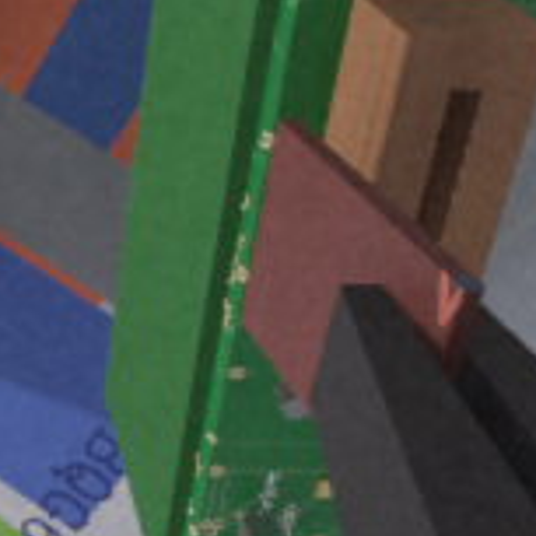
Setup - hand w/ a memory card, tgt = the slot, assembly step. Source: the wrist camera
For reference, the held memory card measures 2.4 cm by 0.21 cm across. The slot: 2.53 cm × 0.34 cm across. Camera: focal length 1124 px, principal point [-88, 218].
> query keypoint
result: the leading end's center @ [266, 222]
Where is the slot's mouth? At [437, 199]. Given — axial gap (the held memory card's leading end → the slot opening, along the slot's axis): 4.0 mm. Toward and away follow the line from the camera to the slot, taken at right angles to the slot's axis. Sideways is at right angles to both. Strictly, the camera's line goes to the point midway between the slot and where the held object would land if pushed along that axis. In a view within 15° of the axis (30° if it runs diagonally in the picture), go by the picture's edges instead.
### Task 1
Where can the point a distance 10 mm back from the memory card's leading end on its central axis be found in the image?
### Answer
[310, 272]
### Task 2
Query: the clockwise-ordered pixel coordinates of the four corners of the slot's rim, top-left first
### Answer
[451, 90], [484, 91], [425, 297], [395, 297]
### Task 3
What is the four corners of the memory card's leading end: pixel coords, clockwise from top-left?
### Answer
[277, 118], [296, 117], [257, 317], [239, 318]
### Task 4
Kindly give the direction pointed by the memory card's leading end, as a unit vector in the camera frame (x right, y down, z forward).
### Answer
[-0.15, -0.48, 0.86]
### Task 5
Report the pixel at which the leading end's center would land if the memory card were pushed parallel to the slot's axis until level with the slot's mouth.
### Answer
[255, 204]
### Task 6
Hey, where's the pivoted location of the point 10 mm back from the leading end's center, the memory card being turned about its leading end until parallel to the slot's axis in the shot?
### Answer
[297, 273]
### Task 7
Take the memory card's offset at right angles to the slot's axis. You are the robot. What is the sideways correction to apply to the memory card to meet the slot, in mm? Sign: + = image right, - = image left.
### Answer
+15.3 mm
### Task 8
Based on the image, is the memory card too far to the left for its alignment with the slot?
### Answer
Yes
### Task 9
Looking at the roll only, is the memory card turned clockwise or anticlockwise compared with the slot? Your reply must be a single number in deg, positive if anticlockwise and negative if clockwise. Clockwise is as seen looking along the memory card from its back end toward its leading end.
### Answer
0
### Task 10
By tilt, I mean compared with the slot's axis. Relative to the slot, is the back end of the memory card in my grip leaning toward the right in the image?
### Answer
Yes
